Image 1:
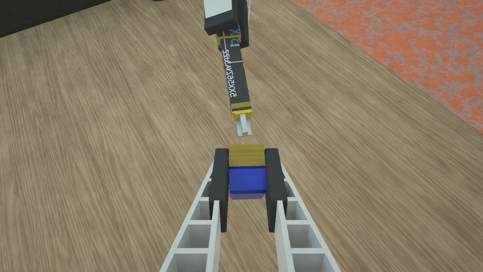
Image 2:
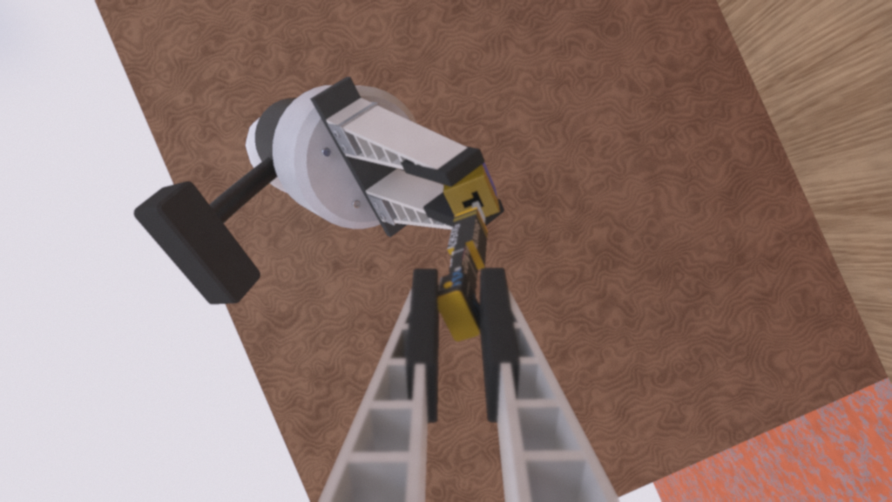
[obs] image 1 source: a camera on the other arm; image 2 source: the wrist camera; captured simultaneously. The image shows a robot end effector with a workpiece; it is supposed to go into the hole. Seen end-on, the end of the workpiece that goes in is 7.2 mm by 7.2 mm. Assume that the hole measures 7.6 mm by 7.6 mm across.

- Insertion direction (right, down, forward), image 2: [0.00, -0.53, 0.85]
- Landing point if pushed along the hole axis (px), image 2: [472, 202]
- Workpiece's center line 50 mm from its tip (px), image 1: [231, 54]

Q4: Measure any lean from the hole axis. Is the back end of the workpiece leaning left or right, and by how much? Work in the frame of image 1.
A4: Left, 7°

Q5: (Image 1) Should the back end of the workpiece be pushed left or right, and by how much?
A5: Right, 7°
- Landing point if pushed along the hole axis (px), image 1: [245, 149]
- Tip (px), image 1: [245, 134]
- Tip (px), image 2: [473, 212]
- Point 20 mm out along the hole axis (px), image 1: [244, 115]
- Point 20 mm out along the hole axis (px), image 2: [474, 226]
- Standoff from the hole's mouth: 8.6 mm

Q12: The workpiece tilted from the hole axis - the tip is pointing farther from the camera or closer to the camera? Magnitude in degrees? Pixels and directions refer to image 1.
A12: Farther, 4°

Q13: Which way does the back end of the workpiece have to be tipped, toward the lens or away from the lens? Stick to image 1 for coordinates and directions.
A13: Away from the lens
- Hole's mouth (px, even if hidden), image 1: [245, 149]
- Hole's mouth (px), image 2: [471, 202]
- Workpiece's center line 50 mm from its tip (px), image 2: [463, 276]

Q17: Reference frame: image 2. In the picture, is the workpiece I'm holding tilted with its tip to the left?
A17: No

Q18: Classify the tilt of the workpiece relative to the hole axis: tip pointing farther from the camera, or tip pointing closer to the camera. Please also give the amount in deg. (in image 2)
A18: Farther, 6°

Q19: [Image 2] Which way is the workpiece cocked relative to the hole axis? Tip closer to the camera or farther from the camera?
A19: Farther
